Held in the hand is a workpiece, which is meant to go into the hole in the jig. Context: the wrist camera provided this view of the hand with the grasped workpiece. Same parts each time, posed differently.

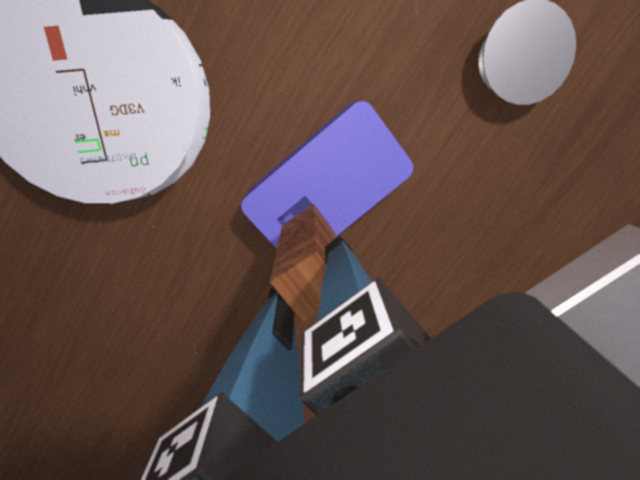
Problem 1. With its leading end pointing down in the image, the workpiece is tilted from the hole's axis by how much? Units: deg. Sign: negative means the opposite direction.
-2
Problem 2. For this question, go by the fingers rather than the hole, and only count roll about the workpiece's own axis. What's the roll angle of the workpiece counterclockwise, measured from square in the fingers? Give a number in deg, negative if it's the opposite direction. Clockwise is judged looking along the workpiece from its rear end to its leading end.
-5
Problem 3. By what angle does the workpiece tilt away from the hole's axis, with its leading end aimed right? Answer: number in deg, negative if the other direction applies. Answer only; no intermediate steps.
4
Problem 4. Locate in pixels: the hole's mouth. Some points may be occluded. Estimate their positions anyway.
[302, 221]

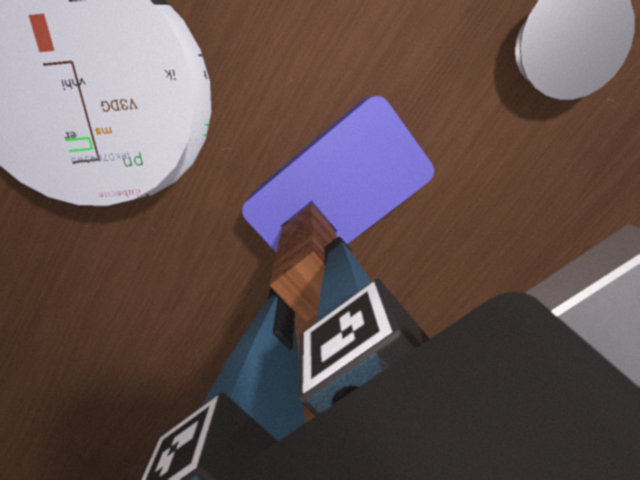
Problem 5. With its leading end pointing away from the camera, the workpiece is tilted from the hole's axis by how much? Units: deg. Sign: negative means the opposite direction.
0
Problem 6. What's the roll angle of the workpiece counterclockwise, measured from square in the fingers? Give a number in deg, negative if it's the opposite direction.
0
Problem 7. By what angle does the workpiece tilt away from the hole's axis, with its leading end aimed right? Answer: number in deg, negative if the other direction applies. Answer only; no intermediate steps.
0
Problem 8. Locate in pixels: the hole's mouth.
[308, 228]

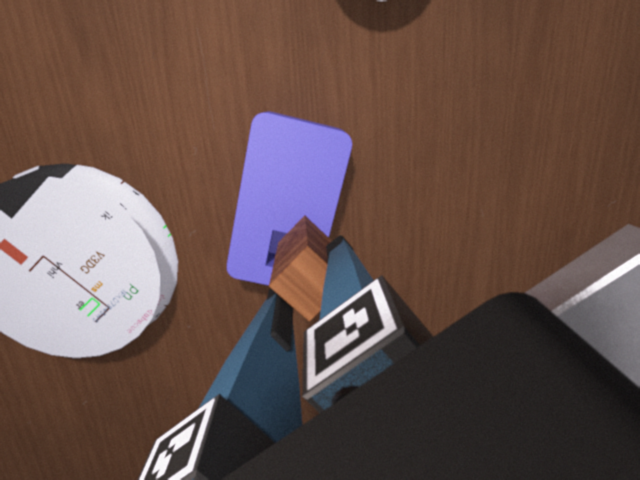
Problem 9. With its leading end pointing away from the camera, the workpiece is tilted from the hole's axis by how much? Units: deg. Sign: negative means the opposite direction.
7
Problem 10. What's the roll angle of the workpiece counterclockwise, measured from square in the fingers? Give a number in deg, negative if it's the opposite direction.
7
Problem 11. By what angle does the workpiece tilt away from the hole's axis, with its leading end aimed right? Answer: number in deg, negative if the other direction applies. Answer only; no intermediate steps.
-1
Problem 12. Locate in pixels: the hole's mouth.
[288, 252]

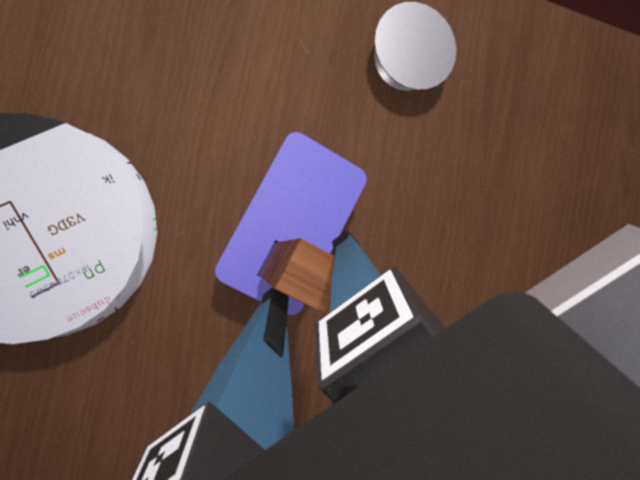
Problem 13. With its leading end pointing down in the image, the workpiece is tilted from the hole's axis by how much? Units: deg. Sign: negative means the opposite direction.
0
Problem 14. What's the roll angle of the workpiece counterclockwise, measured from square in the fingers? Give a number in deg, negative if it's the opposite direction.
22
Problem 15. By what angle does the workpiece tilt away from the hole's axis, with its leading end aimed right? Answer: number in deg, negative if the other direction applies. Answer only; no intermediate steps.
0
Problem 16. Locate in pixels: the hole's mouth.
[283, 266]

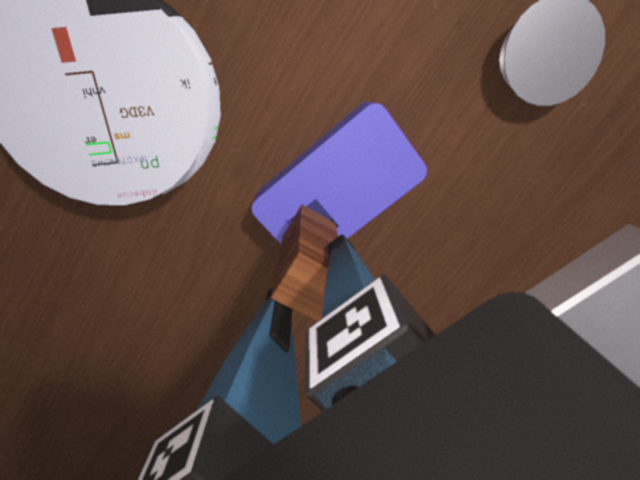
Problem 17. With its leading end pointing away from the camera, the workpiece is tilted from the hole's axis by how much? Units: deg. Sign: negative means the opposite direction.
2
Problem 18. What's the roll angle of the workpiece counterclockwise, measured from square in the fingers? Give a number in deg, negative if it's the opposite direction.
20
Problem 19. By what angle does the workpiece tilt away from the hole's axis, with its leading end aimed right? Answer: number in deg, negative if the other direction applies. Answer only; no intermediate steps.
2
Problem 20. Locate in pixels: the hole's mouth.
[313, 224]
